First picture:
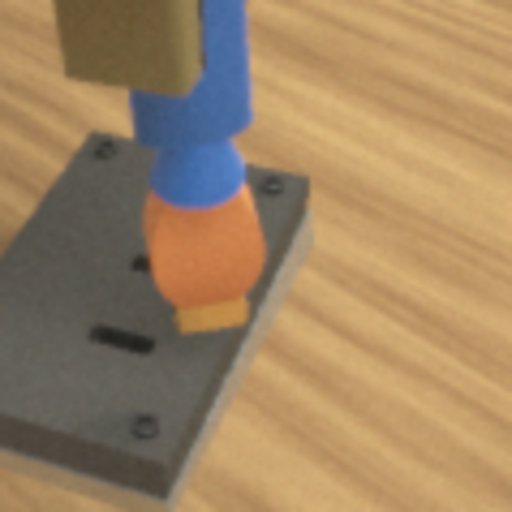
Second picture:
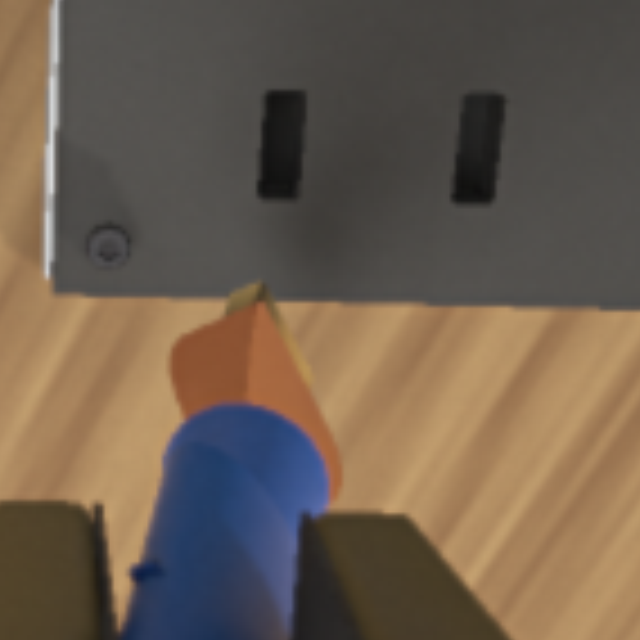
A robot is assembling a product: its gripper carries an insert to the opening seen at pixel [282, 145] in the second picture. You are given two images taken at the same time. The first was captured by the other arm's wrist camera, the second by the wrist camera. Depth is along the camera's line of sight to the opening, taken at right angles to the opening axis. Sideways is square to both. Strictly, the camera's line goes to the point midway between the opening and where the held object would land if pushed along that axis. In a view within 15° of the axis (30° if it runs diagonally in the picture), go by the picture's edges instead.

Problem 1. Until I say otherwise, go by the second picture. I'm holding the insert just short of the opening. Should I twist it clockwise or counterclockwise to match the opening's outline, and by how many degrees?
Clockwise, 30 degrees.
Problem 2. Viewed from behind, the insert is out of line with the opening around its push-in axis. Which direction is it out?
Counterclockwise
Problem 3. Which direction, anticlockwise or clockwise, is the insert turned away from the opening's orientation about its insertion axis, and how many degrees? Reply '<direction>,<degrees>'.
anticlockwise,30
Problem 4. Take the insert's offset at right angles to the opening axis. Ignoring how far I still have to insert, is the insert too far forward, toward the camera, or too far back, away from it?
It's too far back.
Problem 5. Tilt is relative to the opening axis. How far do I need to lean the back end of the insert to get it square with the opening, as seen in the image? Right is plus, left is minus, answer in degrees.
10°
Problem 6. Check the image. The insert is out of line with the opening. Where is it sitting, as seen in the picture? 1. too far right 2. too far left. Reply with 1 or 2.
2
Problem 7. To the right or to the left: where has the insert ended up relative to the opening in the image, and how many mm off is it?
To the left, 9.3 mm
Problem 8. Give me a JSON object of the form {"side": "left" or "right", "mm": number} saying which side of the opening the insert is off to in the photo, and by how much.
{"side": "left", "mm": 9.3}
